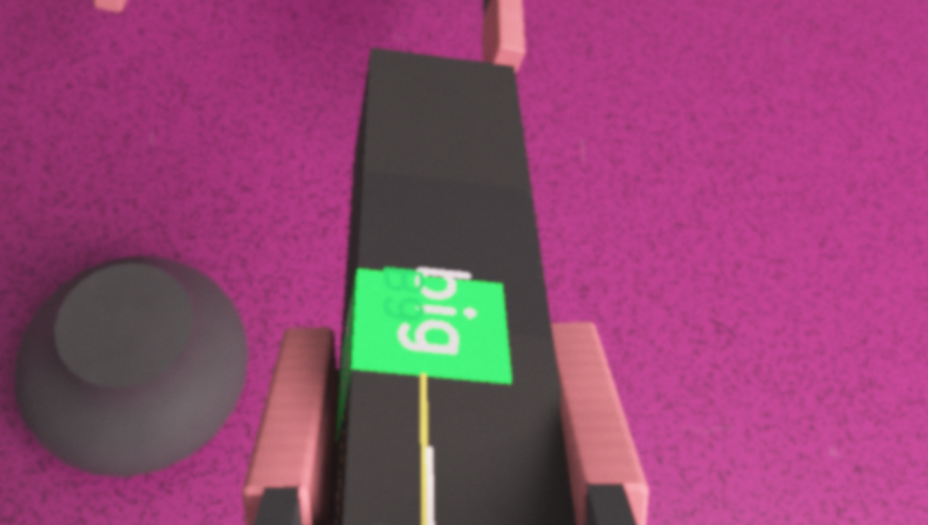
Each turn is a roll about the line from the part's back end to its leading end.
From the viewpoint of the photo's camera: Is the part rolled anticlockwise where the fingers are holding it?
no
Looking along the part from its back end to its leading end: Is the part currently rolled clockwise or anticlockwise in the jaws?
clockwise
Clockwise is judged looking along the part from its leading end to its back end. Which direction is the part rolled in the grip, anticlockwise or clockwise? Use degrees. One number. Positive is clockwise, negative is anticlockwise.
-11
